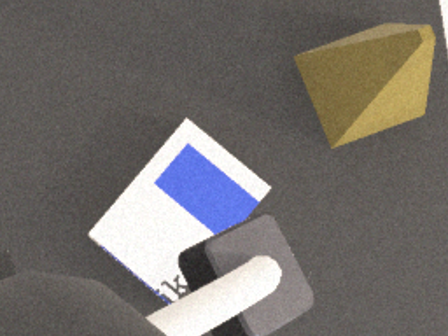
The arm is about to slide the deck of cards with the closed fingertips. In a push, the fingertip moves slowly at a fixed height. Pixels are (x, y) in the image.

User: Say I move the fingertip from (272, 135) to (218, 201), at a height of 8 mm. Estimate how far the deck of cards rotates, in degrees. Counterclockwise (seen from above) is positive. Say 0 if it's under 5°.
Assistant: -17
